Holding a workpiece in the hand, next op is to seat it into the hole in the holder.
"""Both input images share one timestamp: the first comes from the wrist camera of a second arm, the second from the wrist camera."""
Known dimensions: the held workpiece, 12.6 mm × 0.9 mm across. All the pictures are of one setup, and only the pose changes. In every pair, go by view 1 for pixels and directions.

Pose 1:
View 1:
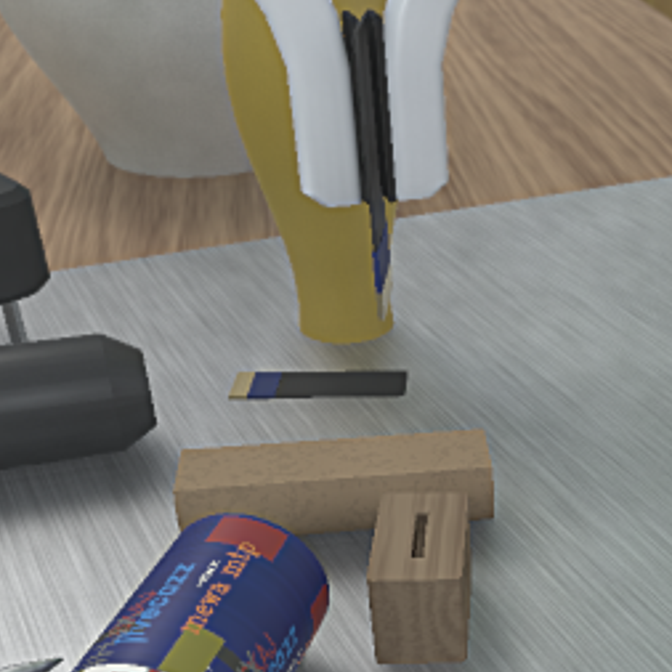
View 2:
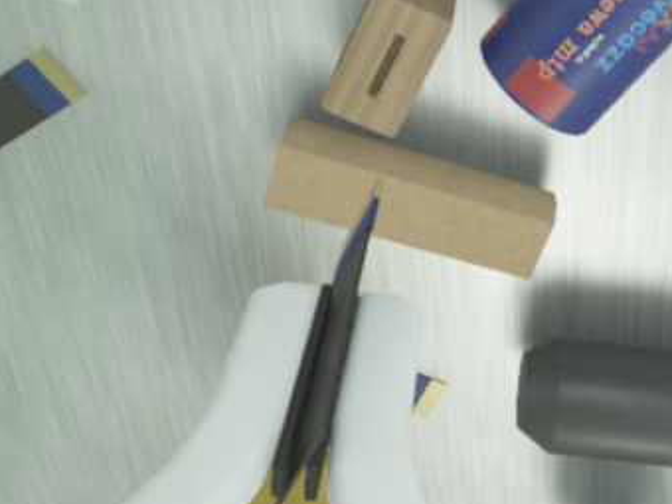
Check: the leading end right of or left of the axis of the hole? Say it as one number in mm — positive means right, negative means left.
-2
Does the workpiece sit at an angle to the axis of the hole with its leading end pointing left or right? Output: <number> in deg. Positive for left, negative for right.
0
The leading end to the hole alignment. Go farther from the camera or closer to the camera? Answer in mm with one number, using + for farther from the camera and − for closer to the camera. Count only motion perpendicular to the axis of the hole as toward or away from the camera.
1
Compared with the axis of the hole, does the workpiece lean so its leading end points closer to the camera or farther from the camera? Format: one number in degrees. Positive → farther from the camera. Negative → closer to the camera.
0

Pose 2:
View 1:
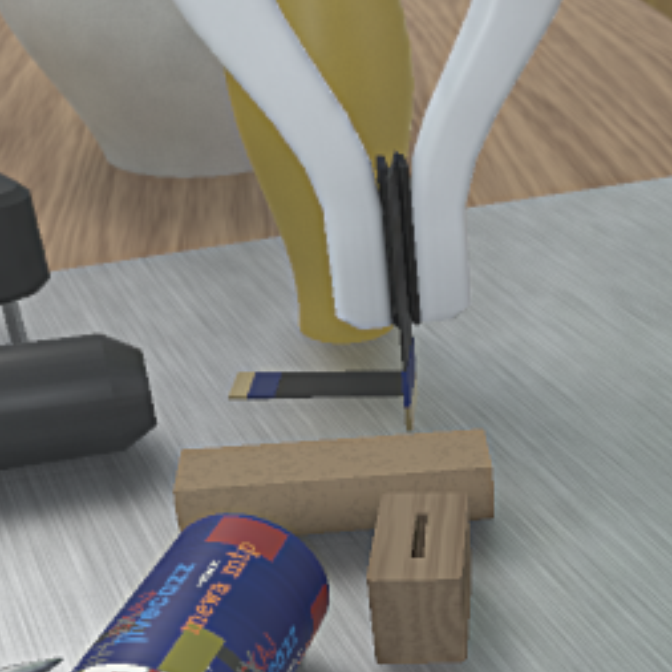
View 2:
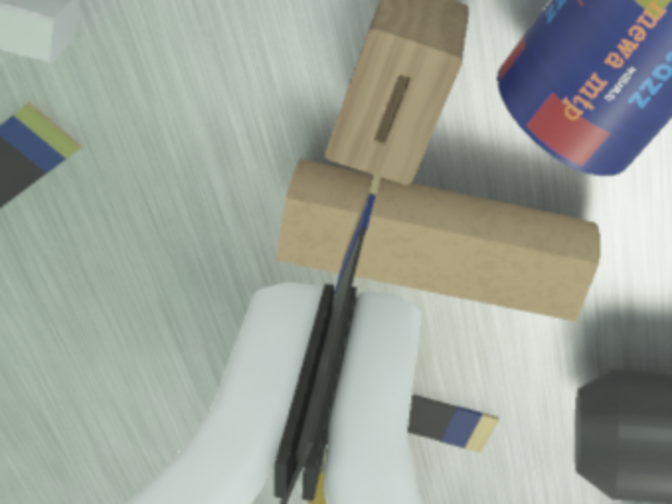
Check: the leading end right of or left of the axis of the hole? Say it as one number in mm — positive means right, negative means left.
0
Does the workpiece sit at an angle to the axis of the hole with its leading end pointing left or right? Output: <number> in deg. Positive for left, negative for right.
0
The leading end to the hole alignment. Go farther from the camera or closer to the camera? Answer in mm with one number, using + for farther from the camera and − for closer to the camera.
0
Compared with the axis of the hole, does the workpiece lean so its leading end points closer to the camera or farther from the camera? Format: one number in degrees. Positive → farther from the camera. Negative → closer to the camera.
0

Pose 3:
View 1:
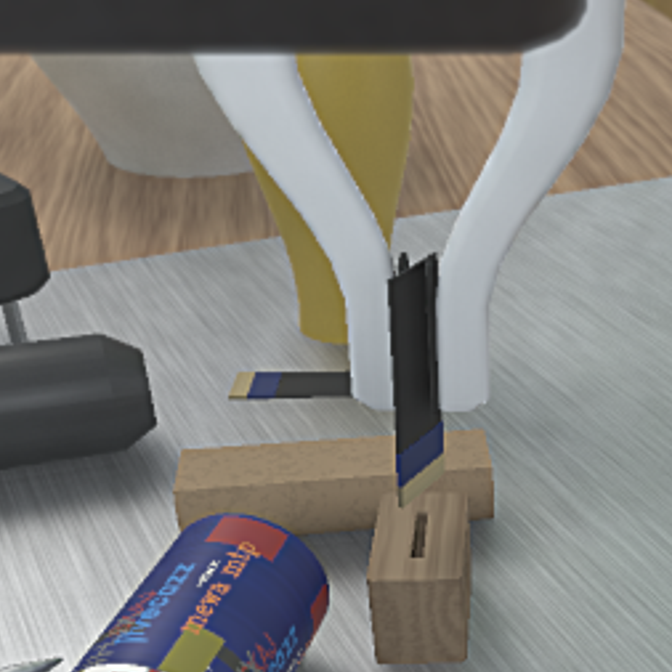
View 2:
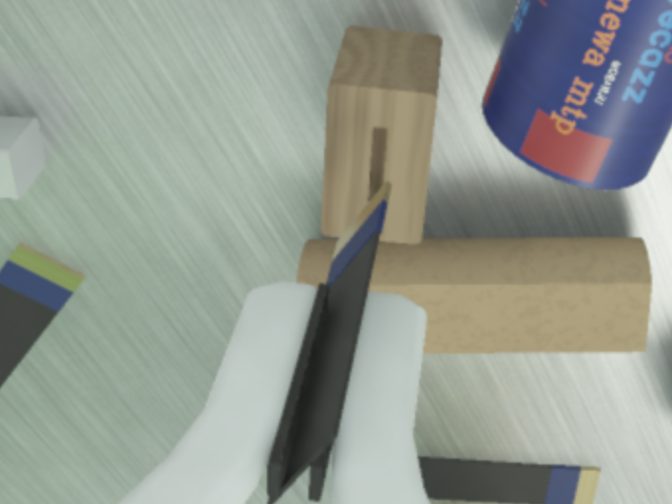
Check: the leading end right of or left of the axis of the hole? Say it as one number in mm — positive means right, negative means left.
1
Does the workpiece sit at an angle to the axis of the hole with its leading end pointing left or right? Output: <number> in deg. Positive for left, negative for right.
2
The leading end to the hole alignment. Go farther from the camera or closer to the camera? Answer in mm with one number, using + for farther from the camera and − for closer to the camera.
-2
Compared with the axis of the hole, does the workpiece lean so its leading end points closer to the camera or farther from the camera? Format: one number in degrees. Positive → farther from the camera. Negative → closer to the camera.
2

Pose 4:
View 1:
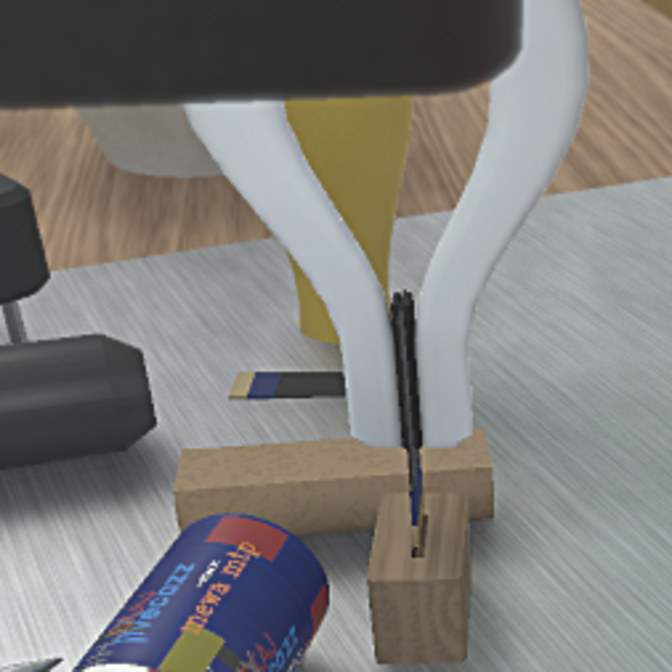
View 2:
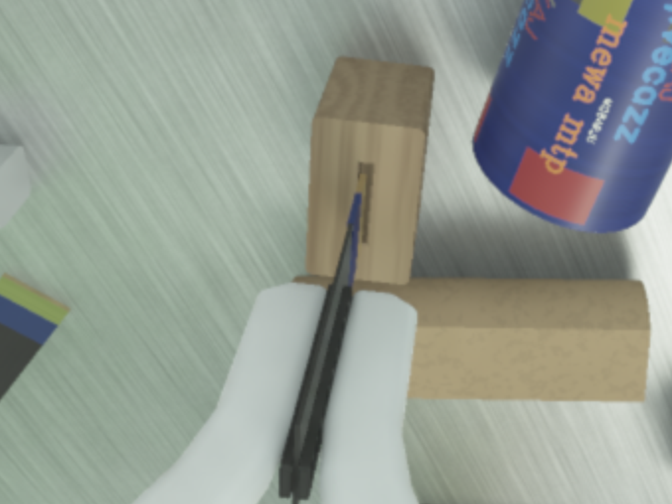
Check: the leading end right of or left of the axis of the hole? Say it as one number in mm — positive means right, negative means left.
0
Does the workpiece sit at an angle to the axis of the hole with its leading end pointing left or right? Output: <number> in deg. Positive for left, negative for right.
0
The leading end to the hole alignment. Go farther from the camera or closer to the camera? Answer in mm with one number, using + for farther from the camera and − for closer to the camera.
0
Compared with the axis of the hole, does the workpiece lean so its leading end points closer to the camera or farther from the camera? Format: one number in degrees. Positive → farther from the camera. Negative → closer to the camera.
0
